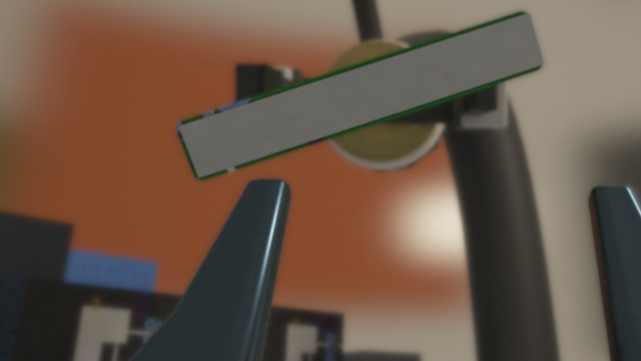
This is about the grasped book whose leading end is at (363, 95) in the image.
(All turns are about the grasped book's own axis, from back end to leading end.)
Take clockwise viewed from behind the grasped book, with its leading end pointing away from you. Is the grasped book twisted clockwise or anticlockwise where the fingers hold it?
Clockwise
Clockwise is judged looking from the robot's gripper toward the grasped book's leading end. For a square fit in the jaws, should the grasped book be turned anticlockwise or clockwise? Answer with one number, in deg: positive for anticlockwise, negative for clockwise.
+19
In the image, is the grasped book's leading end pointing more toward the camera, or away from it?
Toward
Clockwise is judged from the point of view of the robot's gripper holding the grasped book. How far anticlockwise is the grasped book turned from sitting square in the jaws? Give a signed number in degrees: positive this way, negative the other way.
-19
